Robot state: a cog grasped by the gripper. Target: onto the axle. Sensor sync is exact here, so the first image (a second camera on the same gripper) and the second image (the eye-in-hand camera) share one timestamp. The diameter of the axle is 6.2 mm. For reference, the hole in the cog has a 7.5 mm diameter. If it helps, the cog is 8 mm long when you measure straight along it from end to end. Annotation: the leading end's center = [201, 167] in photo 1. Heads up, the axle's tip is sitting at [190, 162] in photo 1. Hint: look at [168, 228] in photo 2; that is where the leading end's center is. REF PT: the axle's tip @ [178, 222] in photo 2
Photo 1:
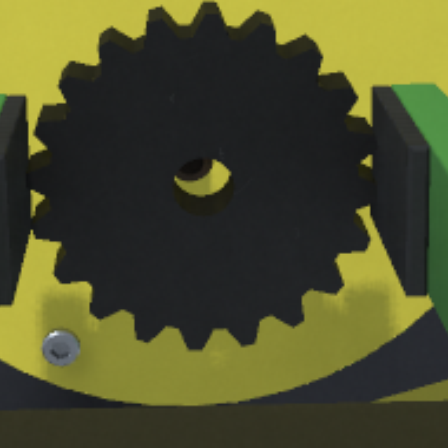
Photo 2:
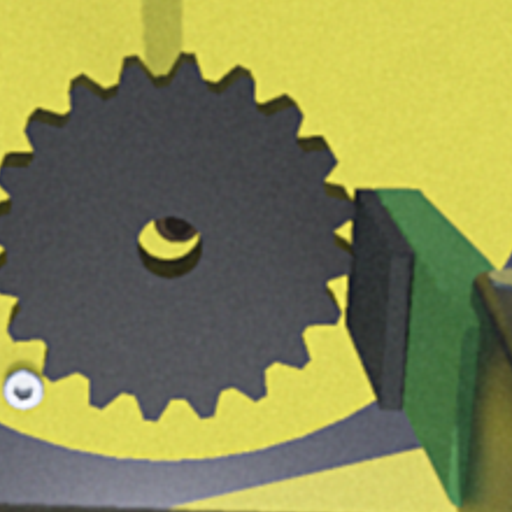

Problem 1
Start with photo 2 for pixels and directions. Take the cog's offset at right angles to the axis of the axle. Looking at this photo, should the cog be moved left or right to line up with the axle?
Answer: It should be moved right.
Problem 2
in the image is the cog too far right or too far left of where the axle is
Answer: too far left
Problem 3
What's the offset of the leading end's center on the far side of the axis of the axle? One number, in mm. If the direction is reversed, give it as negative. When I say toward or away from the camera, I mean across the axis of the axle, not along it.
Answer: -0.2
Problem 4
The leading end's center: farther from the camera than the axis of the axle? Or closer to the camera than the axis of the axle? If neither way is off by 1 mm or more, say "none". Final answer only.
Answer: none
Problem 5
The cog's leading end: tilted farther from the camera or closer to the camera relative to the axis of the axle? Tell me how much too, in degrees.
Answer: 0 degrees
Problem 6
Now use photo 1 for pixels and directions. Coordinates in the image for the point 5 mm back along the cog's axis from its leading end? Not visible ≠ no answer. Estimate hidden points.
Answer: [202, 180]
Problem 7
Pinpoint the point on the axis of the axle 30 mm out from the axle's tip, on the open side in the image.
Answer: [197, 249]
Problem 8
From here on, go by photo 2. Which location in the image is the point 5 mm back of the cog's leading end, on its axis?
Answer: [169, 241]
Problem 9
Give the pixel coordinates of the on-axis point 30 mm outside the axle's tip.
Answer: [190, 308]
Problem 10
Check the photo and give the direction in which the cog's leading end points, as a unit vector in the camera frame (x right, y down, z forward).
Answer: [0.01, -0.22, 0.98]
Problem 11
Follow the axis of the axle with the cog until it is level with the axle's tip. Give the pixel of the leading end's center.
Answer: [167, 222]
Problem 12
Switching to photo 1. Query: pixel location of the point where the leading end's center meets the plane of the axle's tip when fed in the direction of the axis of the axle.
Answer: [200, 161]
